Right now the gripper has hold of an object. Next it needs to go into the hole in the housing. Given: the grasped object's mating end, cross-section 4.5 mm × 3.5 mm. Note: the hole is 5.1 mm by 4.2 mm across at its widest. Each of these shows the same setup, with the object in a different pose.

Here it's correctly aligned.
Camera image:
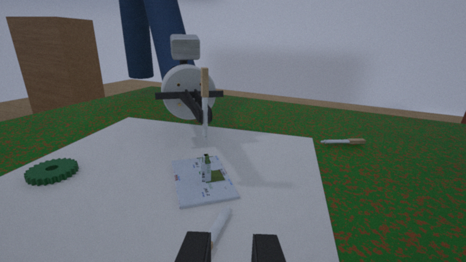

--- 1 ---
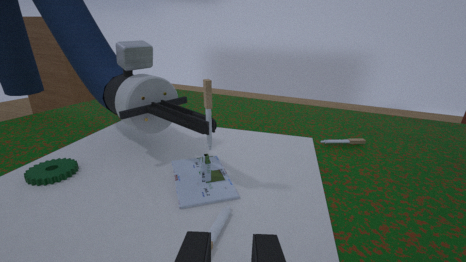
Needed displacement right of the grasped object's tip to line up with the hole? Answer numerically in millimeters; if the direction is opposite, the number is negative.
-5

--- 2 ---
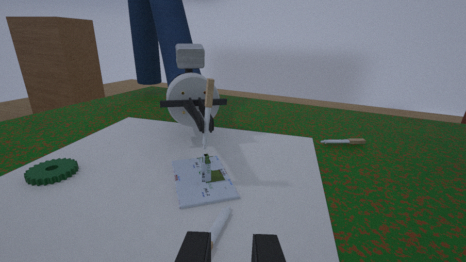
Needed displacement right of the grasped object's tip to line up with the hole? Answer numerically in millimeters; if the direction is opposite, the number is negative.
1

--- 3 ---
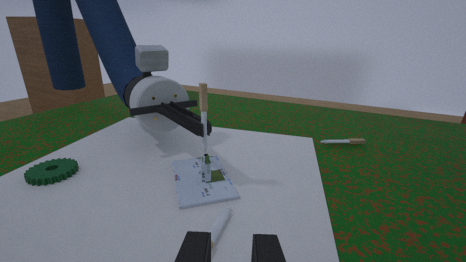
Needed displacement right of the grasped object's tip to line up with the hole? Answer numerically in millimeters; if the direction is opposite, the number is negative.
1

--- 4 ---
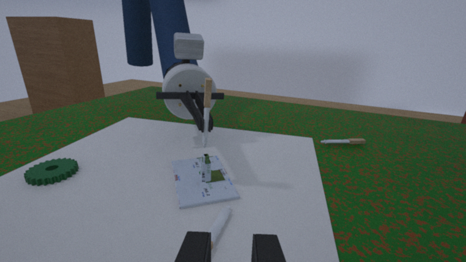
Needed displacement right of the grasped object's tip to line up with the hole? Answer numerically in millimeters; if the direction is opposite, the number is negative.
1

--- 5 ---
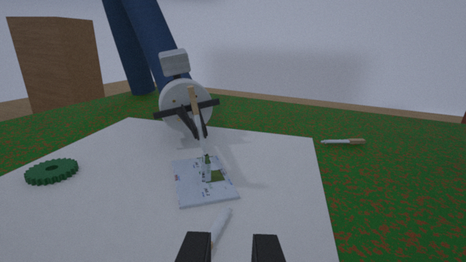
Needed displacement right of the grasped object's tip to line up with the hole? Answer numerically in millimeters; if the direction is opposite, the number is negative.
0

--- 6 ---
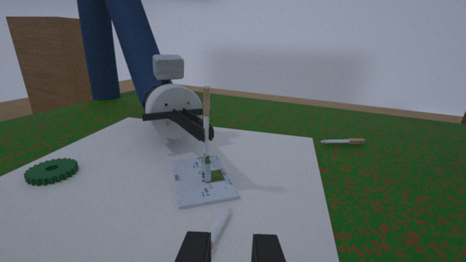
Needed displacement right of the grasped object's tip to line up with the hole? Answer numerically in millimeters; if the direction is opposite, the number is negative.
-1

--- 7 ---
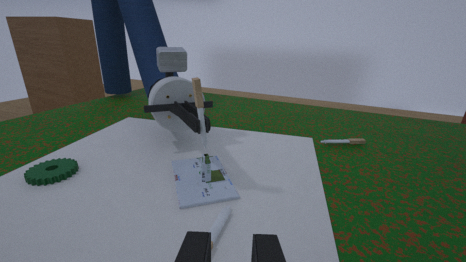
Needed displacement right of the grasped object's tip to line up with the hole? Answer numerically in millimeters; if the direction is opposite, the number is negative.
0
